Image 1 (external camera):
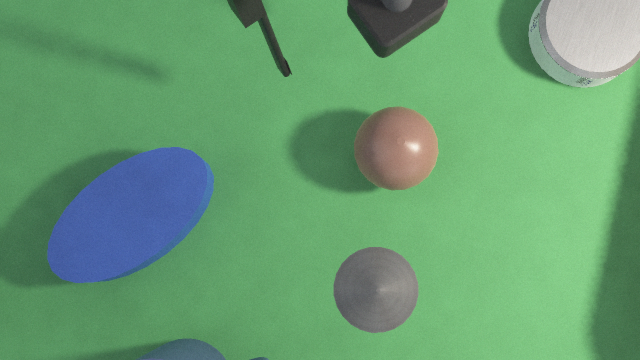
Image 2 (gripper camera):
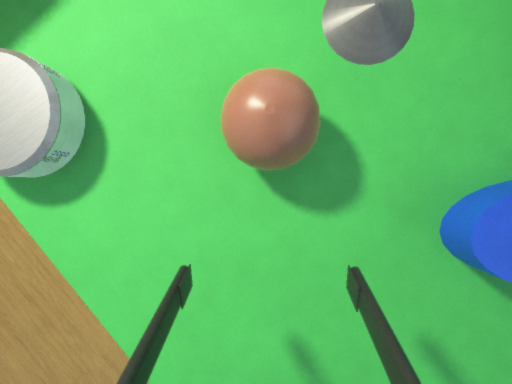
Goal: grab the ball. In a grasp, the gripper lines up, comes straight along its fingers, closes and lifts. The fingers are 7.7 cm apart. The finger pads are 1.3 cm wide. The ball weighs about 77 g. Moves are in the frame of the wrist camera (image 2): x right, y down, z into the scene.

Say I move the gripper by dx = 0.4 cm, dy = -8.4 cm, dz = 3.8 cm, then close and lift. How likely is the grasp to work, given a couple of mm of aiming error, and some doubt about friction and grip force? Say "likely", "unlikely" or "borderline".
likely

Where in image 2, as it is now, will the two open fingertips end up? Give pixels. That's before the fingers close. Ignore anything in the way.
(210, 124) and (334, 122)

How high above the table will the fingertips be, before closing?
3.5 cm

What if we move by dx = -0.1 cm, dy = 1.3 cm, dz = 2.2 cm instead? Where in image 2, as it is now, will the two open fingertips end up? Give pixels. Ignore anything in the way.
(197, 287) and (332, 288)
